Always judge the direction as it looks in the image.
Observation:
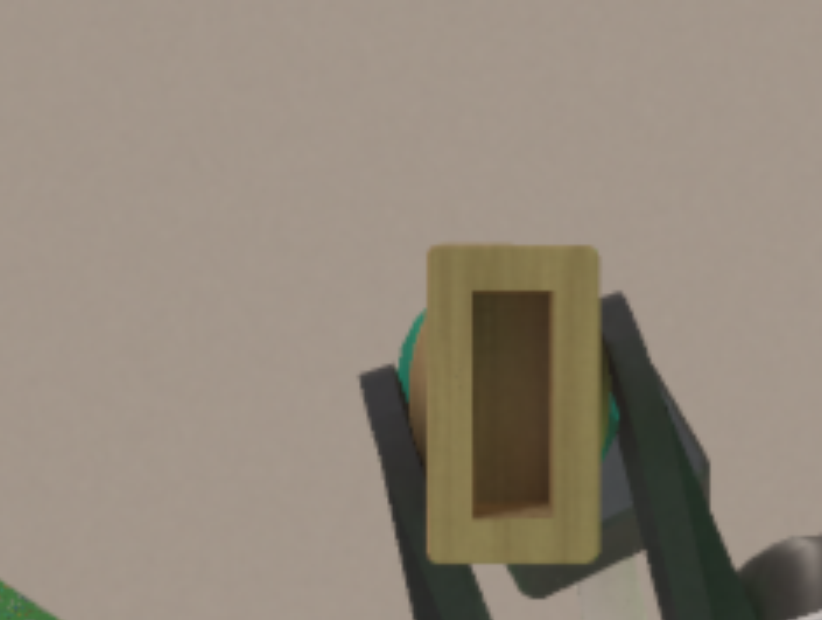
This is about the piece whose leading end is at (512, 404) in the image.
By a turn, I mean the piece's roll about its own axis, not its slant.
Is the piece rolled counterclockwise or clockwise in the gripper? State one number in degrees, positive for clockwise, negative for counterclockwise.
18

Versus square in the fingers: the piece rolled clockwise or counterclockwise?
clockwise
